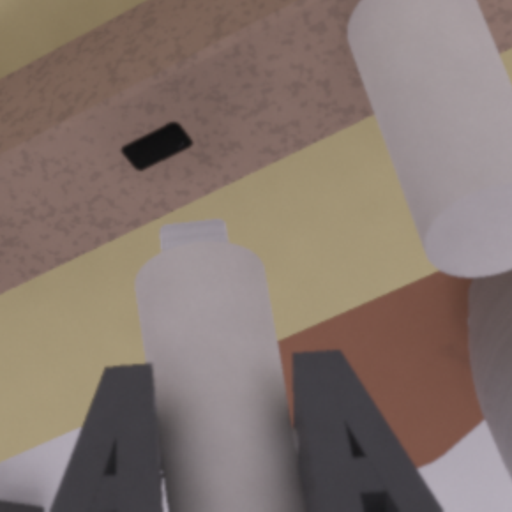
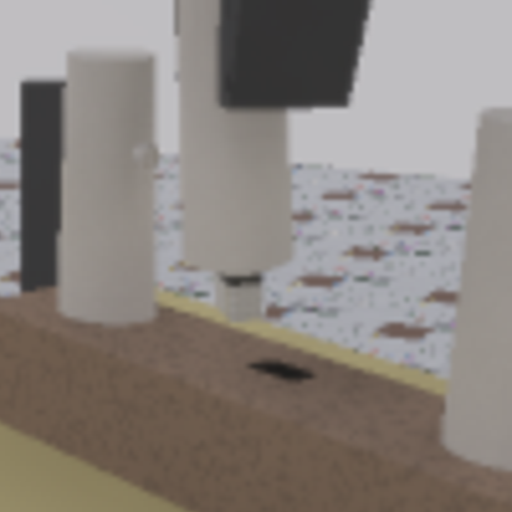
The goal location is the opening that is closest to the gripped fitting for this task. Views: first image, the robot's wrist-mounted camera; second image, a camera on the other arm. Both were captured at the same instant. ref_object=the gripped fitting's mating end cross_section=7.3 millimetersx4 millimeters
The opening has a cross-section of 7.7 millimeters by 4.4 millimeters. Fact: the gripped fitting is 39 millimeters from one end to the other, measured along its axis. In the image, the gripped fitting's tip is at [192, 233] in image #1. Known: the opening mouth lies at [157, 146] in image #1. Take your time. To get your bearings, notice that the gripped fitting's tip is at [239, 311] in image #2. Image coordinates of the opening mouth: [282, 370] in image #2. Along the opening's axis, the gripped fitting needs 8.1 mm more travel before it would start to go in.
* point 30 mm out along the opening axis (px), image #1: [173, 350]
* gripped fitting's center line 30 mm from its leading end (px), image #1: [231, 475]
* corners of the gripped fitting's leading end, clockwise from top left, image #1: [158, 224], [225, 217], [225, 241], [160, 248]
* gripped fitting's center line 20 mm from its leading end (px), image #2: [233, 132]
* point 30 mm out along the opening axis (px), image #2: [296, 105]
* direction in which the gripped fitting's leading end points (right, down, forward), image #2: [0.12, 0.92, 0.37]
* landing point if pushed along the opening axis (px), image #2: [236, 381]
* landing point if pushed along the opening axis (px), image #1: [187, 184]

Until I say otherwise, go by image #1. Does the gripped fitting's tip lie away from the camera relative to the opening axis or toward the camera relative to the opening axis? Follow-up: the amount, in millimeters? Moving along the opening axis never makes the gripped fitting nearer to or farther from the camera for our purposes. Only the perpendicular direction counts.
away, 6.1 mm

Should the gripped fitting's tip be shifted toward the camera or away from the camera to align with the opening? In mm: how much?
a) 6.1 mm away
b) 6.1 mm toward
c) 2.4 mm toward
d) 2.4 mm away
b

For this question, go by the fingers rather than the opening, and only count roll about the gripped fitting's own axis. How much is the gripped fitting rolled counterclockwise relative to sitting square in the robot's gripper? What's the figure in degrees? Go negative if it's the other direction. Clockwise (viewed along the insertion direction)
-0.2

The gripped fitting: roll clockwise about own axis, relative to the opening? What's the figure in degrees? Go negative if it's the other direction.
27.5

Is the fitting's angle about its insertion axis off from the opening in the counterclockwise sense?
No.

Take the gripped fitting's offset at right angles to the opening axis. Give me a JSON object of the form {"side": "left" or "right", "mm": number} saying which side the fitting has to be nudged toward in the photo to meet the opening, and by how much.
{"side": "left", "mm": 3.1}

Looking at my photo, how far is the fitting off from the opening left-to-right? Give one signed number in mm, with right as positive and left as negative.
+3.1 mm

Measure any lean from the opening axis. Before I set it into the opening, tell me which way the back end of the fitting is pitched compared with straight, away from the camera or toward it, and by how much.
Away from the camera by 5.0°

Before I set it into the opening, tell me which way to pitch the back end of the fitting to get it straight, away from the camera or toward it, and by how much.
Toward the camera by 5.0°

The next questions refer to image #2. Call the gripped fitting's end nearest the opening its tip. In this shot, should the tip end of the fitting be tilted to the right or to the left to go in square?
It should be tilted to the left.

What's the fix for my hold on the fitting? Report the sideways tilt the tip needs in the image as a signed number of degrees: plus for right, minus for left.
-4.0°
